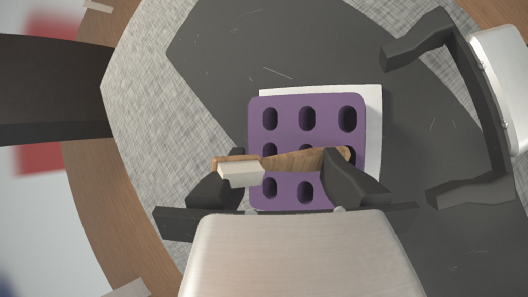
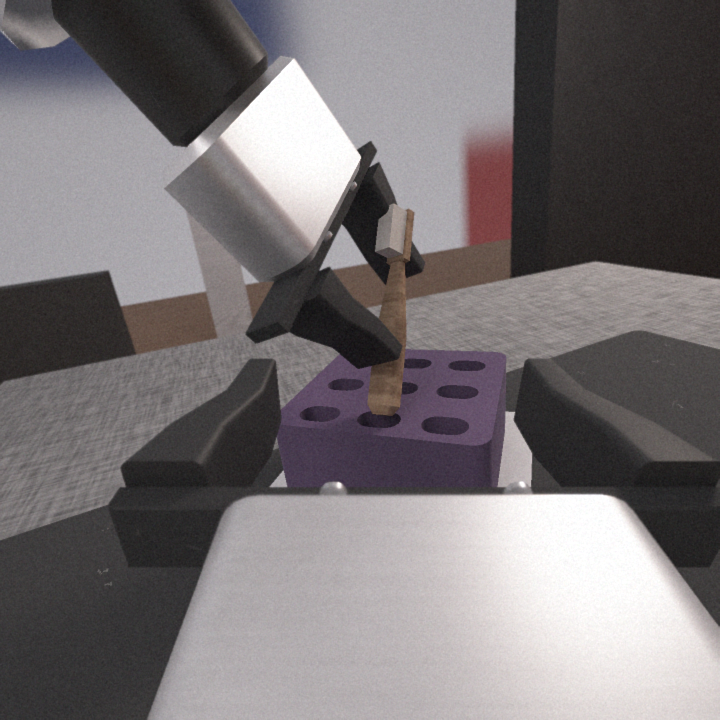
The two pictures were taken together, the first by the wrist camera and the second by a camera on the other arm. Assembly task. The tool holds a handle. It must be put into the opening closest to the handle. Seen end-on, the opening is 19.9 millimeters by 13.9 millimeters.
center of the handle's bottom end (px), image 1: (346, 156)
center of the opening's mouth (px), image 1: (346, 158)
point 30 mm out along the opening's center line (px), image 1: (341, 165)
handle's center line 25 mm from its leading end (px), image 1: (321, 159)
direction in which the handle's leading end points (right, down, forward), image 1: [0.88, -0.04, 0.47]
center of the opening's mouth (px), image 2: (378, 419)
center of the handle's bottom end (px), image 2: (382, 415)
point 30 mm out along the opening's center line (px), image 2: (371, 356)
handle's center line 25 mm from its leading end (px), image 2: (388, 359)
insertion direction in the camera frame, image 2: [0.11, 0.92, 0.37]
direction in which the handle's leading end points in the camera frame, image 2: [-0.11, 0.98, -0.16]
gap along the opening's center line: 2.3 mm
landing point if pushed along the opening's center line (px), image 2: (382, 419)
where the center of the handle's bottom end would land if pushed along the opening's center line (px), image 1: (346, 156)
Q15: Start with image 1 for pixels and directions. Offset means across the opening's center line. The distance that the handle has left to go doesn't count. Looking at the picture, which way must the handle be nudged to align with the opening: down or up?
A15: Down
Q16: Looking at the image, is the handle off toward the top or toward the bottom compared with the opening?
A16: It's off toward the top of the image.
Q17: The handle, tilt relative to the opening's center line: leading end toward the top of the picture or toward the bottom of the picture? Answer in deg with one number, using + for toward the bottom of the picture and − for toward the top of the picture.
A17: 0
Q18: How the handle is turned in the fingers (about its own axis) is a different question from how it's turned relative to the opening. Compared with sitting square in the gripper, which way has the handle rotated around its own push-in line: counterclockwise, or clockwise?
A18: It has rotated clockwise, by 27 degrees.
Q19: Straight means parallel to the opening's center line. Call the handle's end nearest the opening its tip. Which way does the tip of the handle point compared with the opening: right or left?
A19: Right
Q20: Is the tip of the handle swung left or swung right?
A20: It's swung right.
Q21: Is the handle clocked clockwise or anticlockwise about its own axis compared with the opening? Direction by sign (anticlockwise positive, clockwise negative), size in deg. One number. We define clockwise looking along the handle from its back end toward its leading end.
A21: -27
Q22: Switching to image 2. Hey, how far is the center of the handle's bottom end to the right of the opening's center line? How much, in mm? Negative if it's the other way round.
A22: +1.8
